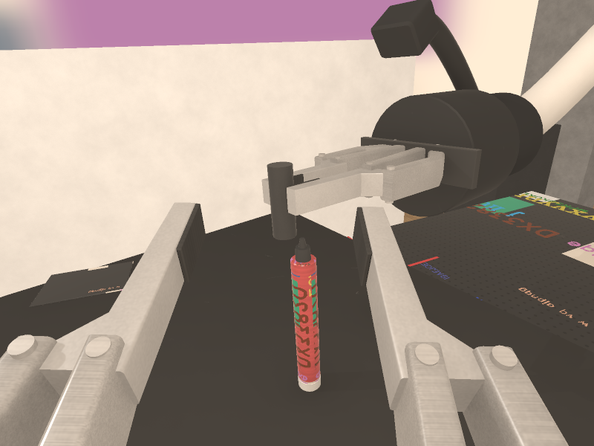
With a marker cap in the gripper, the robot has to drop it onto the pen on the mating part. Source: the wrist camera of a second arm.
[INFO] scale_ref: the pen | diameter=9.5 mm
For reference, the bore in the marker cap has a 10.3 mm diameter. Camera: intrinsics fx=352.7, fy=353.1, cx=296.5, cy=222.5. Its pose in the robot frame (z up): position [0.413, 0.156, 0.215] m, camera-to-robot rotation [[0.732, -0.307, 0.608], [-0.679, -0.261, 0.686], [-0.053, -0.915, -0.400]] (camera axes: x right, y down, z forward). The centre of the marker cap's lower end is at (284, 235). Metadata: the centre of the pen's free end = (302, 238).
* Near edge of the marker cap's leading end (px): (285, 240)
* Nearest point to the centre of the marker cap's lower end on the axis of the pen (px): (301, 227)
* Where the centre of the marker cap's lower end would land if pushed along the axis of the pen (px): (285, 246)
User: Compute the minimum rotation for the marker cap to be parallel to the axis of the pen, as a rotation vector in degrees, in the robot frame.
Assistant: [1, -1, 0]
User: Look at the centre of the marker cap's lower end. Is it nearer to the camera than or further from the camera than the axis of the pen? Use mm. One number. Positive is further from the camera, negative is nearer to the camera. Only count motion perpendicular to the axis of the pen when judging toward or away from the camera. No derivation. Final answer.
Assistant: -9
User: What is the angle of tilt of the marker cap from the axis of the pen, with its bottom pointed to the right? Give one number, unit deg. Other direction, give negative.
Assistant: 0
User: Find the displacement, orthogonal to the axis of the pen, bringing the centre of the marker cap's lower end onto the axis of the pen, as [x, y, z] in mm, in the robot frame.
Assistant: [12.8, 0.2, 0.0]
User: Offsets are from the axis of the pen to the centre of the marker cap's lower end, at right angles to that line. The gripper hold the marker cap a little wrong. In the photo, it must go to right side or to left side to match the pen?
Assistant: Right side
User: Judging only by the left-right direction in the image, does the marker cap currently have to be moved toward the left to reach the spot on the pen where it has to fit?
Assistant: No
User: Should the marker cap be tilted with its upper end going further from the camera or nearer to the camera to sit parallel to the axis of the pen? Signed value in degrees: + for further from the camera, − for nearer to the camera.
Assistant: -2
